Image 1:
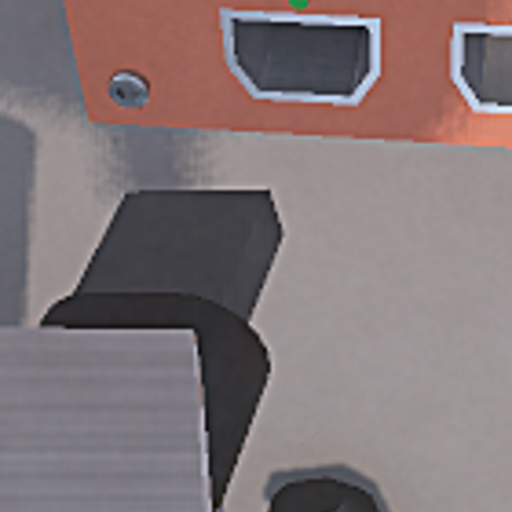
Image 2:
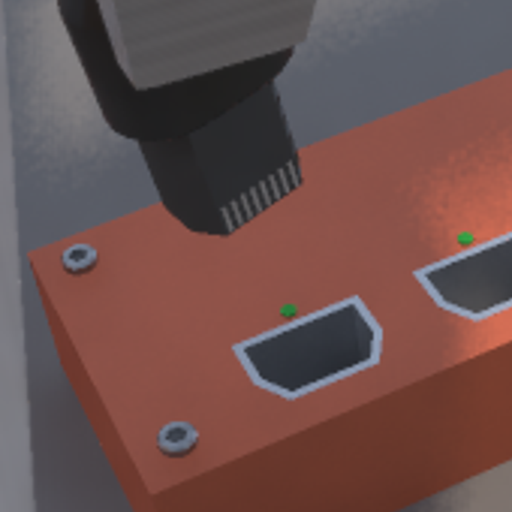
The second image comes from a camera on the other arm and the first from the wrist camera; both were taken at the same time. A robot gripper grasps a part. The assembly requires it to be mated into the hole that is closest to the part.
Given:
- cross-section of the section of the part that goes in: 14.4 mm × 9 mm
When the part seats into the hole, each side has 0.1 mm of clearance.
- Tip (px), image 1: [211, 225]
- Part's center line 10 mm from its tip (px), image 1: [179, 297]
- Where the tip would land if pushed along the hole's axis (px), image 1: [254, 52]
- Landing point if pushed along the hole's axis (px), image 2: [273, 364]
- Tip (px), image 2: [242, 192]

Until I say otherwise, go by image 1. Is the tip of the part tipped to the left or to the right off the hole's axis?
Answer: Right

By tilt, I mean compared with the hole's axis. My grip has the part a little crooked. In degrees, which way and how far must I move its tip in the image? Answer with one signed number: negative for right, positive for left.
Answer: 7°
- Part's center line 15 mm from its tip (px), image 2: [203, 86]
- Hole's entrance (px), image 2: [314, 350]
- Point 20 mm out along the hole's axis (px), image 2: [295, 226]
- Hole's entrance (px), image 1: [302, 58]
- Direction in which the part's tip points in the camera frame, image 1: [0.19, -0.74, 0.65]

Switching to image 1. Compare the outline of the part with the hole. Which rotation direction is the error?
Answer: Counterclockwise

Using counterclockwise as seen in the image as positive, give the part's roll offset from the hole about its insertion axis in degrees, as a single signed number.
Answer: 12
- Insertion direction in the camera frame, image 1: [0.07, -0.77, 0.64]

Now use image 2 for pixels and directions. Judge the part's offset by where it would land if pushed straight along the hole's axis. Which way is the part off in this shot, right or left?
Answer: It's off to the left.

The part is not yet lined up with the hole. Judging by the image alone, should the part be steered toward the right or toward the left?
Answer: Toward the right
